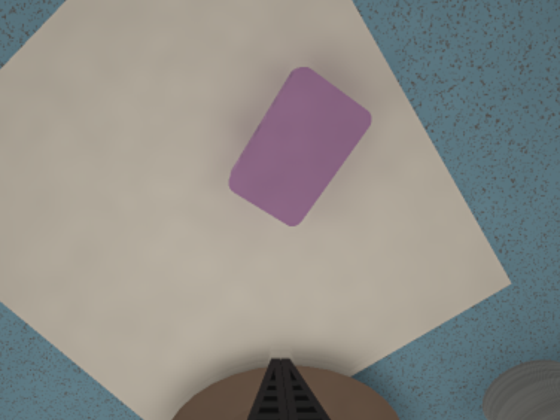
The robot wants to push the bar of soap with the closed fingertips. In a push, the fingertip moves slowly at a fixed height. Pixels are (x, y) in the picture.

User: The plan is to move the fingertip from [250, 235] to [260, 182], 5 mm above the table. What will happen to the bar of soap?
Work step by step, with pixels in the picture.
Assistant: In the picture, it goes mostly up.
The center of mass is at [296, 149].
The push's line passes left of the center of mass.
Pushing up, left of the center of mass, turns it clockwise.
Answer: It slides, and turns clockwise by about 10° (seen from above).
